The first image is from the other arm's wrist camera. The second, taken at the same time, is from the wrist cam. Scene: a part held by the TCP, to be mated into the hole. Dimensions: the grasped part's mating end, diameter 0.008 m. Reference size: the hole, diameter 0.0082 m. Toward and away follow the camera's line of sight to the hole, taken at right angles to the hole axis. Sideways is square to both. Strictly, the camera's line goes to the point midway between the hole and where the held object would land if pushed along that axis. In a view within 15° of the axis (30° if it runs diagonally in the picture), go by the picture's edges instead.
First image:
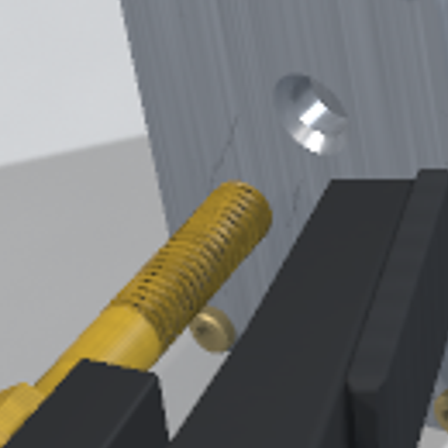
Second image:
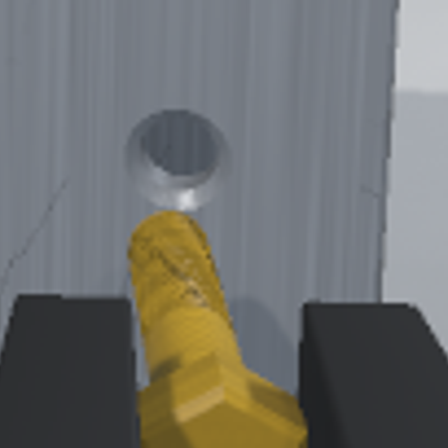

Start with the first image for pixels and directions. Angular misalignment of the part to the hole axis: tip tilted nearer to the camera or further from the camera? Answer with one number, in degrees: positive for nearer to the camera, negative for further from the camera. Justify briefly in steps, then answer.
Tip at [243, 209]
20 mm back along its center line: [147, 316]
If it were straight, that would be at [123, 324]
The difference has a component of 20.1 px nearer to the camera
At about 5.27 px/mm, that's 20.1 / 5.27 = 3.8 mm
Its tail end leans asin(3.8 / 20) = 11° that way, so its tip points further from the camera
So: -11
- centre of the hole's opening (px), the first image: [311, 114]
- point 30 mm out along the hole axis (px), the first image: [140, 276]
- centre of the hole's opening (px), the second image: [177, 159]
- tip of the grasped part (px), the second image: [168, 248]
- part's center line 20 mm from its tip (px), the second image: [186, 331]
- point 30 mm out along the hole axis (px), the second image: [147, 295]
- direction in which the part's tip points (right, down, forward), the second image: [-0.01, -0.12, 0.99]
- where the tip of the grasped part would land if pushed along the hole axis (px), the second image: [180, 188]
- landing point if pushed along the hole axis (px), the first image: [318, 136]

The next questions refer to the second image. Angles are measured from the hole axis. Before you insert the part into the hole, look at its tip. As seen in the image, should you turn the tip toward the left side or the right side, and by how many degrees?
The right side, 9 degrees

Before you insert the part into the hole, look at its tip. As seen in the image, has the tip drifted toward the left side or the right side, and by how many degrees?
The left side, 9 degrees
